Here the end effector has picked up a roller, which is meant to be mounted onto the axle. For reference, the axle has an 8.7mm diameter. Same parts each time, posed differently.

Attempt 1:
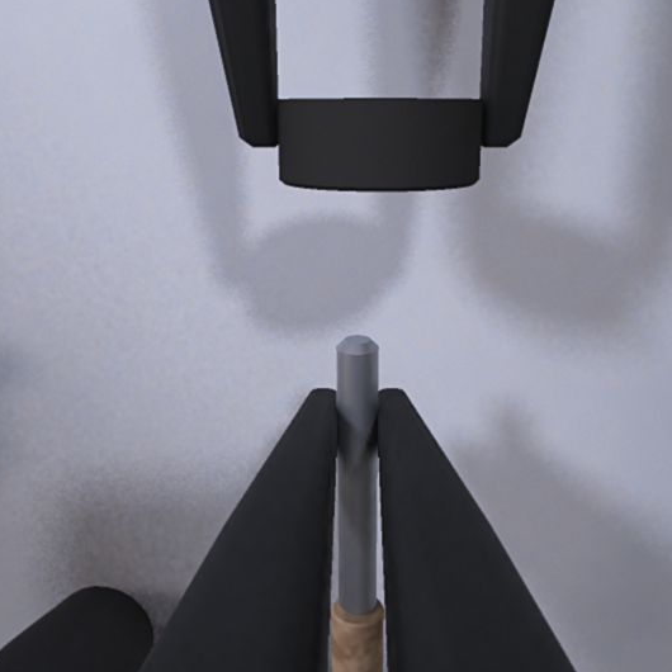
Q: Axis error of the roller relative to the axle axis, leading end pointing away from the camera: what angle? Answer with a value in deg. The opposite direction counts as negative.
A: -4
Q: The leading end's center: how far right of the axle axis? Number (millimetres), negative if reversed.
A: +4.0
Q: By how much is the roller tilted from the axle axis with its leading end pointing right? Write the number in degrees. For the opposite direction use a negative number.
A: 0
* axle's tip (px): [357, 339]

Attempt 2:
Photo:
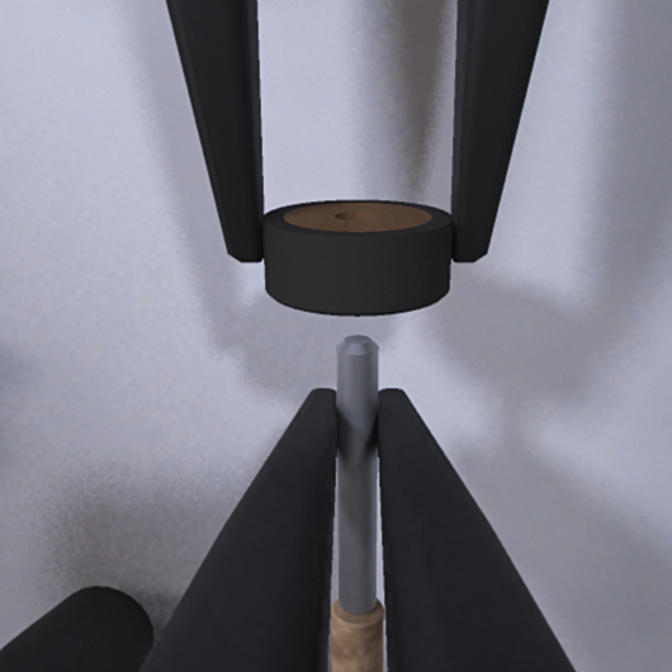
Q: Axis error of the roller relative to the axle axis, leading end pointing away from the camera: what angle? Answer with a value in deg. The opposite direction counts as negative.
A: 0
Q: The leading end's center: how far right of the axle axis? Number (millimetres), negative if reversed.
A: 0.0
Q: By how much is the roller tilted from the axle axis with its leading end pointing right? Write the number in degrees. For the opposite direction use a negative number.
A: 0
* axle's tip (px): [357, 339]
